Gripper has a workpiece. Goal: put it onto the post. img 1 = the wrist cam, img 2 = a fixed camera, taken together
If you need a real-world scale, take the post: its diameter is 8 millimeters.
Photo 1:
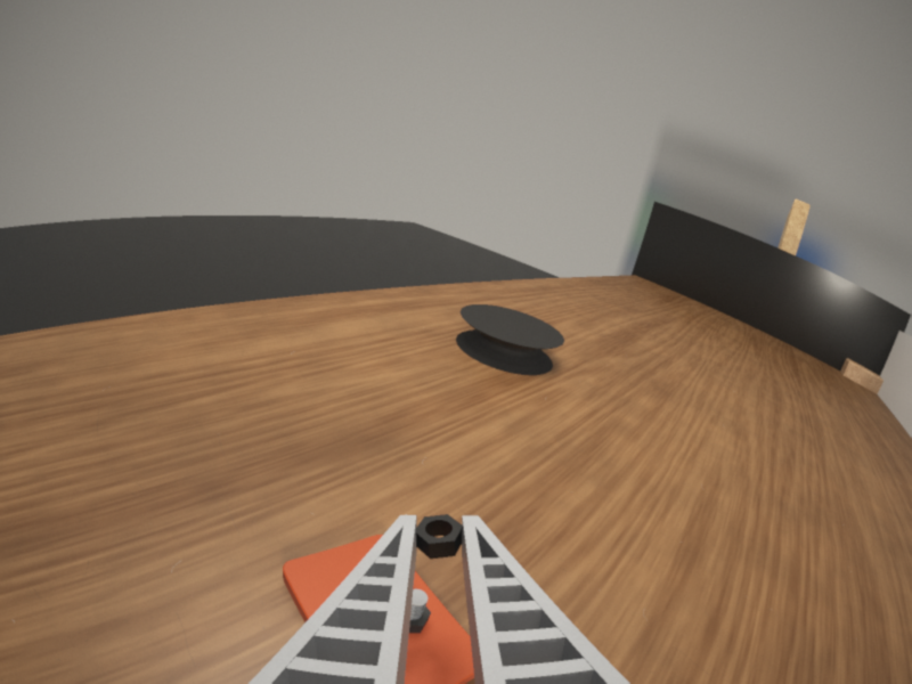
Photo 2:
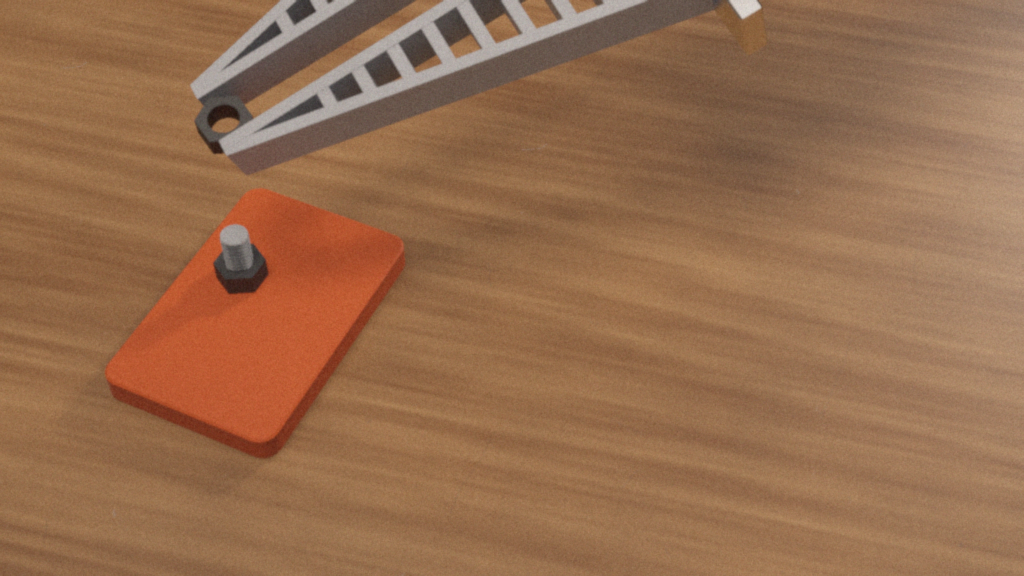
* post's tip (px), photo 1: (417, 596)
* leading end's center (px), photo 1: (439, 544)
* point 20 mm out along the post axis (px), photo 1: (428, 566)
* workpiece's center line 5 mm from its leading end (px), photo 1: (439, 532)
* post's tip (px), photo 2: (233, 234)
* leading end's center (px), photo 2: (227, 132)
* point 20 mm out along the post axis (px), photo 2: (222, 183)
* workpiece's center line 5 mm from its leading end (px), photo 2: (224, 122)
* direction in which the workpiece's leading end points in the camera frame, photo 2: [-0.02, 0.41, 0.91]
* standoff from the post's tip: 36.8 mm
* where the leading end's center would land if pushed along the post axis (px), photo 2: (247, 228)
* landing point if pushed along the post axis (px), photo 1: (418, 605)

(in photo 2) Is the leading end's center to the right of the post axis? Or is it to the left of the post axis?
right

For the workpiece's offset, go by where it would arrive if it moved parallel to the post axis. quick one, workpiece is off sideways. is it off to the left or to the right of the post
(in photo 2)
to the right

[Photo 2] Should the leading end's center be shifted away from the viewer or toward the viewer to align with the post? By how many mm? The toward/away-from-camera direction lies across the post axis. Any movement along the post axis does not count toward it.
1.3 mm toward

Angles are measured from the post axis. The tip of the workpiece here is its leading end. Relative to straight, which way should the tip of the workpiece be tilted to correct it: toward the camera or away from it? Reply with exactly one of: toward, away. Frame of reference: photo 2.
toward

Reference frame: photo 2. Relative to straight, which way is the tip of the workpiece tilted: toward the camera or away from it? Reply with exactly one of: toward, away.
away

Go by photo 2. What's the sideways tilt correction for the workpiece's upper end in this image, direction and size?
Right, 3°

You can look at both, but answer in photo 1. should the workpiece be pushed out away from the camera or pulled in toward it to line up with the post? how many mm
pushed out away from the camera, 3.9 mm

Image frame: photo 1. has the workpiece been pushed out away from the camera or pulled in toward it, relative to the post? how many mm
pulled in toward the camera, 3.9 mm
